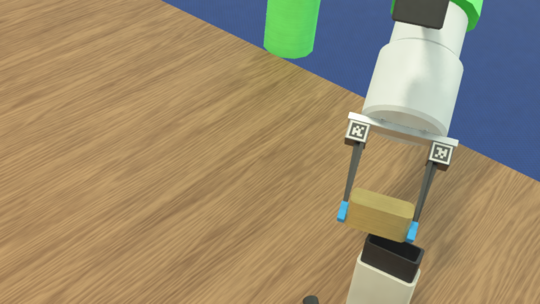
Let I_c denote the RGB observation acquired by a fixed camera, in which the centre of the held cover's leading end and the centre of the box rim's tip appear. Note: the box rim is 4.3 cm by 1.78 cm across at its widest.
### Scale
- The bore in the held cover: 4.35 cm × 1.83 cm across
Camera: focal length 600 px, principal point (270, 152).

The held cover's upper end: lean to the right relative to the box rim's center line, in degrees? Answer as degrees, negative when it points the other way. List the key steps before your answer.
Lower end at (375, 226)
20 mm back along its center line: (381, 205)
If it were straight, that would be at (380, 208)
The difference has a component of 0.7 px to the right
At about 1.35 px/mm, that's 0.7 / 1.35 = 0.5 mm
Its upper end leans asin(0.5 / 20) = 1° that way, so its lower end points to the left
Answer: 1
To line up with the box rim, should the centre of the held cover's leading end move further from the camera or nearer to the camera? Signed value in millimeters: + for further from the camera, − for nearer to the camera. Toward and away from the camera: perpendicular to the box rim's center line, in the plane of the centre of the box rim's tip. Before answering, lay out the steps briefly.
Lower end at (375, 226), box rim at (394, 245)
Gap along the axis ≈ 3.3 mm
Pushed straight on, it lands at (374, 229)
Its miss has a component of 9.3 px further from the camera
Scale that way ≈ 0.93 px/mm
Offset = 9.3 / 0.93 = 10.0 mm
Answer: -10.0
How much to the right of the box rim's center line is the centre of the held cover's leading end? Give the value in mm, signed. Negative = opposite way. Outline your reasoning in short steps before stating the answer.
Lower end at (375, 226), box rim at (394, 245)
Gap along the axis ≈ 3.3 mm
Pushed straight on, it lands at (374, 229)
Its miss has a component of 24.1 px to the left
Scale that way ≈ 1.33 px/mm
Offset = 24.1 / 1.33 = 18.1 mm
Answer: -18.1
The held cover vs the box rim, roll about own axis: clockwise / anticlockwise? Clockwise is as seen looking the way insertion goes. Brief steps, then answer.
Across its lower end, its midline runs from (345, 217) to (405, 235)
Matched to the box rim, that would run from (347, 214) to (404, 239)
So it's rolled about 12° anticlockwise
Answer: Anticlockwise
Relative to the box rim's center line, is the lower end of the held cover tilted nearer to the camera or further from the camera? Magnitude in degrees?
Nearer, 10°
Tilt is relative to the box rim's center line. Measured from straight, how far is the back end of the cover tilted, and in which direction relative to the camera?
10°, away from the camera
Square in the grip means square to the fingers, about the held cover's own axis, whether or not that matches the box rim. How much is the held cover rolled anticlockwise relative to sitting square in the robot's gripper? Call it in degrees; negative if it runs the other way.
0
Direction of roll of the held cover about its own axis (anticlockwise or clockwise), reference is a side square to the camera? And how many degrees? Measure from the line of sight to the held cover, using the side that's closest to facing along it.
Anticlockwise, 2°
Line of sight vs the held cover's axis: 56°
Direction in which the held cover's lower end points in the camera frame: [-0.16, 0.85, 0.50]
